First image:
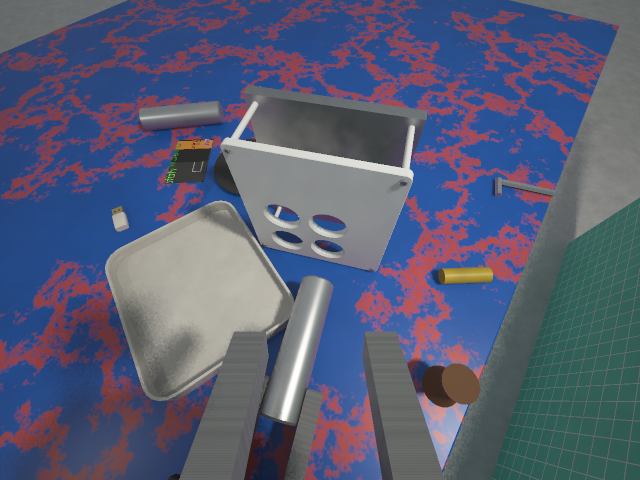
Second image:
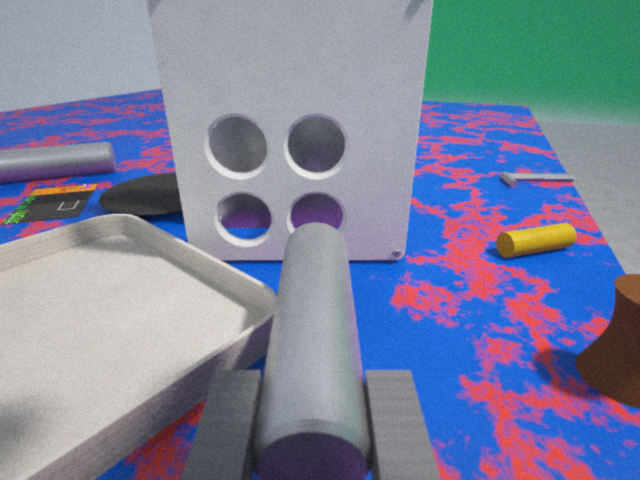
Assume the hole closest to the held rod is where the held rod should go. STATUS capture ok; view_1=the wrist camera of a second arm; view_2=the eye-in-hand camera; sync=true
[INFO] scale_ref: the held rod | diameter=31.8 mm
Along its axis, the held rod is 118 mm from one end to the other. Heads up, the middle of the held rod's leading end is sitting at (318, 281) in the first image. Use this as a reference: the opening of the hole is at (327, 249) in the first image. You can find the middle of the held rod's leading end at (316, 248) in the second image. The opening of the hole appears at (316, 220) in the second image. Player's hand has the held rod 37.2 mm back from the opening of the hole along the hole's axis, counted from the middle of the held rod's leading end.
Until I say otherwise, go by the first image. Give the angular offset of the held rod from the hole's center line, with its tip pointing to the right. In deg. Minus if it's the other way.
+0.2
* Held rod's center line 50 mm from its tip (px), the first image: (303, 332)
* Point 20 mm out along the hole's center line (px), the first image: (322, 266)
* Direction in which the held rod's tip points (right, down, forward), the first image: [0.26, -0.84, 0.48]
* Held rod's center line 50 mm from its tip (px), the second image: (314, 306)
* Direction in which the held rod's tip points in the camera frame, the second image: [0.00, -0.45, 0.89]
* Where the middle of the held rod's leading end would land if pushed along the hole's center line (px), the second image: (316, 219)
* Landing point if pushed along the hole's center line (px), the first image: (327, 249)

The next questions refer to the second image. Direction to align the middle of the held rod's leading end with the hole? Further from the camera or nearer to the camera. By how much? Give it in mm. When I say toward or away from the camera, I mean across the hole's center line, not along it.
Further, 0.2 mm
